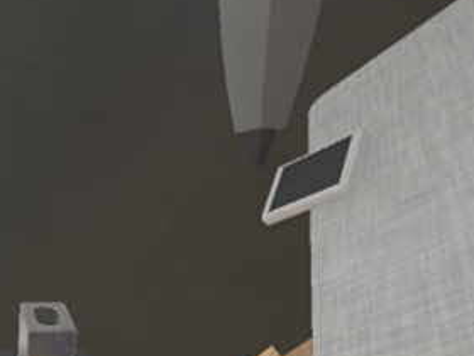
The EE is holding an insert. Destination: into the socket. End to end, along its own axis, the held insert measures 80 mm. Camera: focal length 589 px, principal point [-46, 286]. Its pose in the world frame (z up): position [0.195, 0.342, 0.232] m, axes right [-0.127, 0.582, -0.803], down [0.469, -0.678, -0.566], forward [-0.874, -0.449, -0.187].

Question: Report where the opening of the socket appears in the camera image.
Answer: [47, 315]
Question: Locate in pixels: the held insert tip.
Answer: [256, 167]
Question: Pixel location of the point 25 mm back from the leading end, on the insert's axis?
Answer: [267, 13]
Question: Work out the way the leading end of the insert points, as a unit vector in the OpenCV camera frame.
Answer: [0.01, 0.99, 0.16]
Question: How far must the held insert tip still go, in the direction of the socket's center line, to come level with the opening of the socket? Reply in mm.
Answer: 29.2 mm
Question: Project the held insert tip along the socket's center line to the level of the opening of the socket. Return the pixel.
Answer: [226, 319]
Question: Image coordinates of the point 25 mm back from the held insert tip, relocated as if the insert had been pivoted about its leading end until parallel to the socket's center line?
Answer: [288, 6]
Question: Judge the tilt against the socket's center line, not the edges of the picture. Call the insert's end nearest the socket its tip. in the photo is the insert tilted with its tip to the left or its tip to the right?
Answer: right
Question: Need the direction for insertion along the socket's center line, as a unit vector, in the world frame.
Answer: [0.08, -0.80, -0.60]
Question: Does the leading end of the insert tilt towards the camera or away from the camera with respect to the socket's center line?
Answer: towards
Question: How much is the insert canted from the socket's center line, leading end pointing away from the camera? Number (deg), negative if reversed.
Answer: -13
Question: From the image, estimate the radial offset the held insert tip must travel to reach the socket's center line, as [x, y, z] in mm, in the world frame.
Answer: [2.3, -20.2, 27.3]
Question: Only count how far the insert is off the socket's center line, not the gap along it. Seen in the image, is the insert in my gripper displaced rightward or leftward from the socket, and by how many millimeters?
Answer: Rightward, 32.8 mm
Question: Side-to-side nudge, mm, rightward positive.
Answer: -32.8 mm
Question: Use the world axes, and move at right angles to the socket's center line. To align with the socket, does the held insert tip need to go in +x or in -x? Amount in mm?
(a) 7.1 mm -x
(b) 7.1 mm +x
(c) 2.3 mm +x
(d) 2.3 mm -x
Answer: c
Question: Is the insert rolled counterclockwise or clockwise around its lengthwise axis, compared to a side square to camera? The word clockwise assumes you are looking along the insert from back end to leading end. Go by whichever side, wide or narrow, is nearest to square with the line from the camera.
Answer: counterclockwise
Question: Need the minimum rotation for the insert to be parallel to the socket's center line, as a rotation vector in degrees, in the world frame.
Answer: [-2, 8, -11]
